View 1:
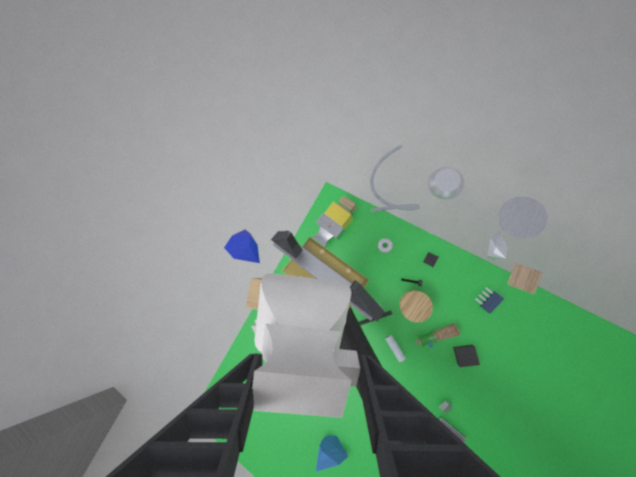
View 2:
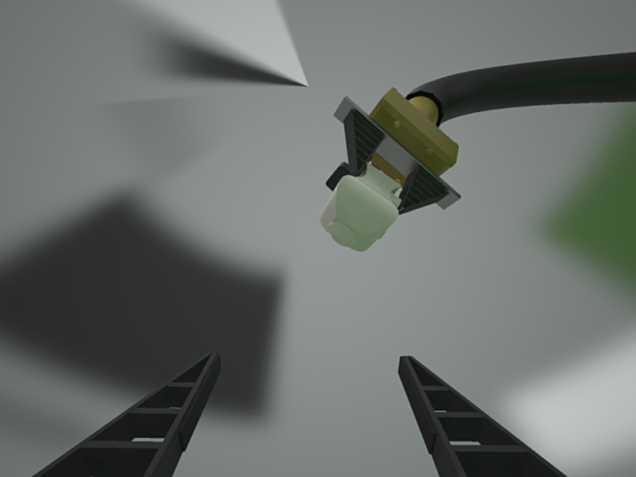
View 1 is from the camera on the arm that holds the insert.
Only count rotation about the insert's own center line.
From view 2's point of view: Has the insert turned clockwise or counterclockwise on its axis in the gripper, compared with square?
counterclockwise

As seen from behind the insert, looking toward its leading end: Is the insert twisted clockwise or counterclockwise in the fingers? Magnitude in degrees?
8° clockwise

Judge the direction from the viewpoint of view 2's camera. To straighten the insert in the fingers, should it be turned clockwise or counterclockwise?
clockwise
